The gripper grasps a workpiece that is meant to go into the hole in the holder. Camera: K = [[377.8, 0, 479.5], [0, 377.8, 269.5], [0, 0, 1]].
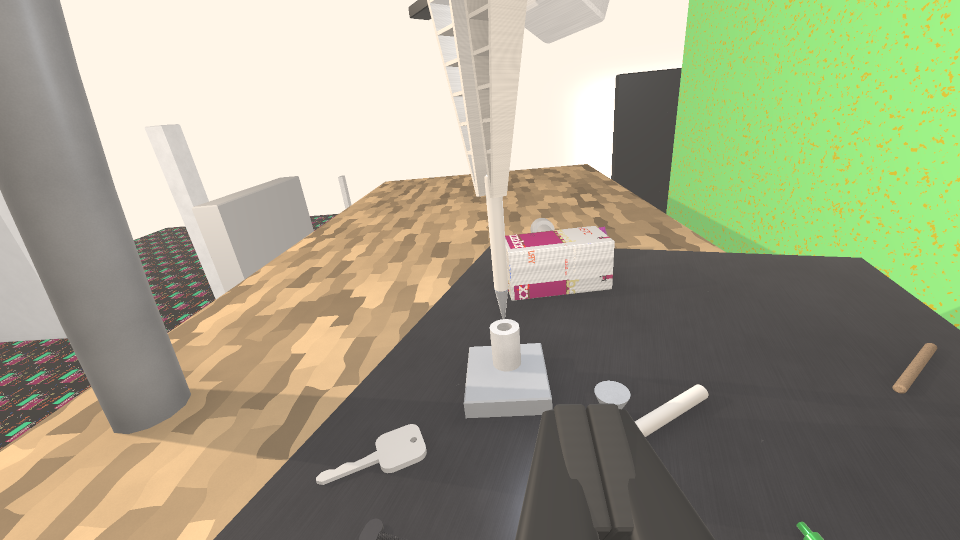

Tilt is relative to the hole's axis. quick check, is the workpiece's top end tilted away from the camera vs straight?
no
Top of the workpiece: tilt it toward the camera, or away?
Away
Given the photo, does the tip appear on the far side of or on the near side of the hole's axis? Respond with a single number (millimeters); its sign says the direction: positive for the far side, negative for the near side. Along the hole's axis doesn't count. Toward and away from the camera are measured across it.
7
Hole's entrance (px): (504,326)
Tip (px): (503,318)
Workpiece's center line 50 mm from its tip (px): (498,256)
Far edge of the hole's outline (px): (504,322)
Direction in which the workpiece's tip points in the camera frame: [0.09, 0.84, 0.54]
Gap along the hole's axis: 2 mm
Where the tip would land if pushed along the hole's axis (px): (504,321)
